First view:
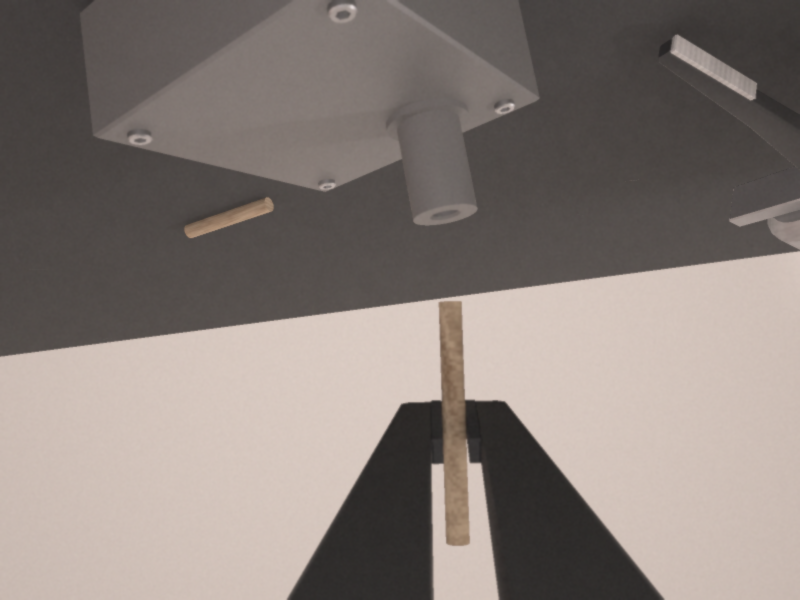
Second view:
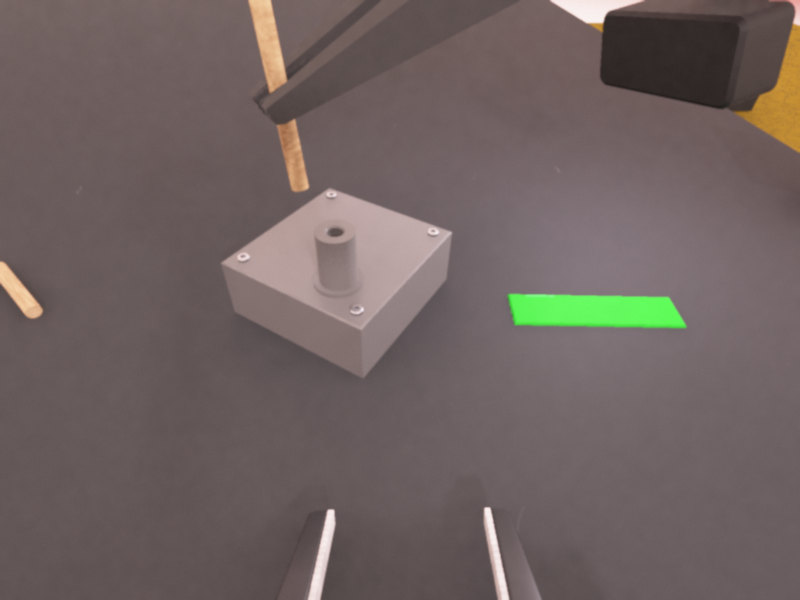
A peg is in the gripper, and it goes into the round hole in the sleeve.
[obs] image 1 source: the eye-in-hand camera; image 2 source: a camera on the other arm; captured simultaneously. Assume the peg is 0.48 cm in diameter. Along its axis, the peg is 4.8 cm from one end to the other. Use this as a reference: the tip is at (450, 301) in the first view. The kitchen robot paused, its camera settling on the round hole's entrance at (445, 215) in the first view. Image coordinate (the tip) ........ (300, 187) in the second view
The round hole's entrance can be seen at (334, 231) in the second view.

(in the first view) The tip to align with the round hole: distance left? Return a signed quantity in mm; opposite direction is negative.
-2.3

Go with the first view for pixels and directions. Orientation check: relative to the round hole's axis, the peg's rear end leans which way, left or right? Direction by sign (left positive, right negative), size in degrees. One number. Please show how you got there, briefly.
Tip at (450, 301)
30 mm back along its center line: (454, 450)
If it were straight, that would be at (477, 448)
The difference has a component of 22.8 px left
At about 5.01 px/mm, that's 22.8 / 5.01 = 4.6 mm
Its rear end leans asin(4.6 / 30) = 9° that way, so its tip points right
Answer: 9

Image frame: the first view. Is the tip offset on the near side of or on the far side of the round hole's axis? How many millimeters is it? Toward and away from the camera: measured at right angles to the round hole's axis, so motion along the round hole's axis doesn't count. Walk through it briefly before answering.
The first view: tip at (450, 301), round hole at (445, 215)
The second view: tip at (300, 187), round hole at (334, 231)
Let g be the gap along the axis, d the offset away from the first view's camera, and s the offset to the right in the first view
s ≈ -2.3 mm
In the first view it looks 17.6 mm out along the axis: 0.97 g + 0.26 d = 17.6
In the second view it looks -8.7 mm across the axis (right is positive): -0.93 d + 0.36 s = -8.7
Solving: g = 15.9 mm, d = 8.5 mm
Answer: 8.5 mm to the far side

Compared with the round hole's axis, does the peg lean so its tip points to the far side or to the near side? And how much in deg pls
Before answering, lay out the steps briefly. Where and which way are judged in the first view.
If it were straight, the peg would be seen about 82° from end-on
It's seen about 85° from end-on
Its rear end leans 85 - 82 = 3° to the far side, so its tip points to the near side
Answer: 3° to the near side

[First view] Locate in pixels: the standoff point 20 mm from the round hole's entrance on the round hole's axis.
(464, 314)

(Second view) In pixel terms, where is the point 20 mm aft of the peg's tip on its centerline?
(284, 114)

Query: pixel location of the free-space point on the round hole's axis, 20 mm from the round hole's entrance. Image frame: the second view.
(330, 171)

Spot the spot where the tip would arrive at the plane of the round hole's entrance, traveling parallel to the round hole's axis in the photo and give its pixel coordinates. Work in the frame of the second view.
(306, 234)

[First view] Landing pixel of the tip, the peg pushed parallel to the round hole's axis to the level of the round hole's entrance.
(436, 227)

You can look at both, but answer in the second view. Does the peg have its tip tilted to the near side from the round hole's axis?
Yes

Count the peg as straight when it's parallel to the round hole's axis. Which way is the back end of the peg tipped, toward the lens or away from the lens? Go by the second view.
Away from the lens
